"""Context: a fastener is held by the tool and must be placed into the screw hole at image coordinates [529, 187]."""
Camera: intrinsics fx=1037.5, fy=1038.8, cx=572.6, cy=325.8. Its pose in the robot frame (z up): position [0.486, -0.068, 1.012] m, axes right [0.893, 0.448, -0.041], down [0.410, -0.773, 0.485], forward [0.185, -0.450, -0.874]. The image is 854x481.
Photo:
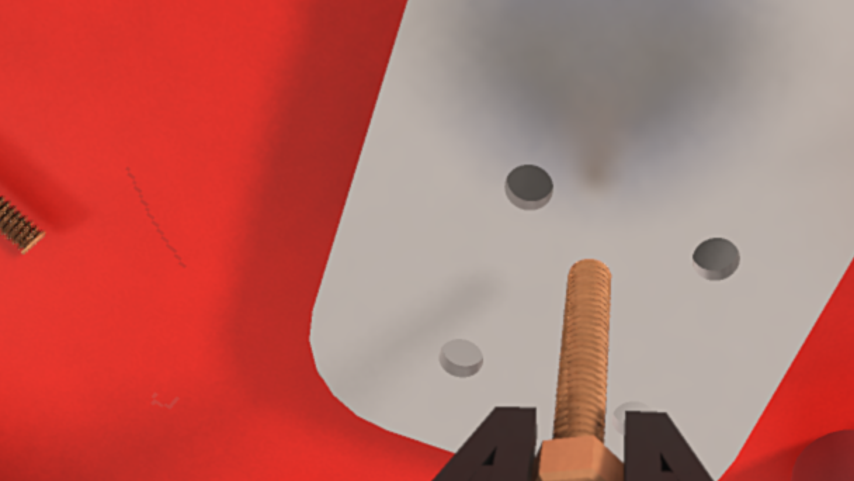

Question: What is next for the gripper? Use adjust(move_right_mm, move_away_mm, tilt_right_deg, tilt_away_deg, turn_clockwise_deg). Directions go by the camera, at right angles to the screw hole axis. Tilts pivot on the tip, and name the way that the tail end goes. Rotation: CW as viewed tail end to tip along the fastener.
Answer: adjust(-10.2, -3.9, 0, -8, 0)

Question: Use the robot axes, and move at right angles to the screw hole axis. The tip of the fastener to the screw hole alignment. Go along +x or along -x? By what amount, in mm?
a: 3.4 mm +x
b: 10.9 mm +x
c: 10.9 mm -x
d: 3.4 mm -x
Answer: c

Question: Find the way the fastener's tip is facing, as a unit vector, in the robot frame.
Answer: [-0.05, 0.13, -0.99]

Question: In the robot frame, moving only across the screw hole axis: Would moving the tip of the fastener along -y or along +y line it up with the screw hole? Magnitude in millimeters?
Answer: +y, 0.4 mm

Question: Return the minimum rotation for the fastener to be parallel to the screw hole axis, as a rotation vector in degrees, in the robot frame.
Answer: [-7, -3, 0]

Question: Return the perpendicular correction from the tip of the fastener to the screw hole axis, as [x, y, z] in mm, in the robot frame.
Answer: [-10.9, 0.4, 0.0]

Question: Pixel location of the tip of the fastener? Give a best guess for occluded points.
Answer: (589, 275)

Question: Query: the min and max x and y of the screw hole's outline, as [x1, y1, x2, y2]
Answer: [504, 164, 553, 210]

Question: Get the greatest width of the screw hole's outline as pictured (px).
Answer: 49 px

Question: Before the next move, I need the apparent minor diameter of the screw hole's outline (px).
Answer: 45 px

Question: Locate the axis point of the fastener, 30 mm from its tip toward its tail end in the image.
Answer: (579, 425)

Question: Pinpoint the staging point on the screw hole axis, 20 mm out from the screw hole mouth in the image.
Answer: (517, 243)

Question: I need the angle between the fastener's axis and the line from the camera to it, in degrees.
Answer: 34°

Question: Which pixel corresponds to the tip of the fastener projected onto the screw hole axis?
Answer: (518, 239)

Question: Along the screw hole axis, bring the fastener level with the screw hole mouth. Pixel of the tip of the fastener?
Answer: (592, 221)
